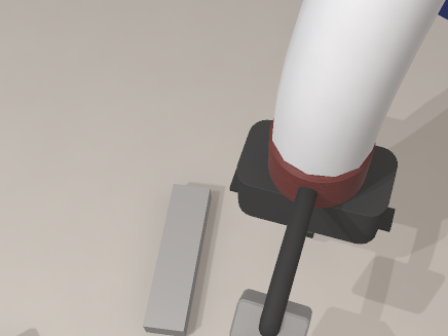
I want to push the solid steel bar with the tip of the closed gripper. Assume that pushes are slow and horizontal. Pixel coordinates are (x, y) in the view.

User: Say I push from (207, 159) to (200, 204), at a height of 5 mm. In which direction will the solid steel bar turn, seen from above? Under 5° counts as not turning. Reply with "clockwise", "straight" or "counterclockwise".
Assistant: straight
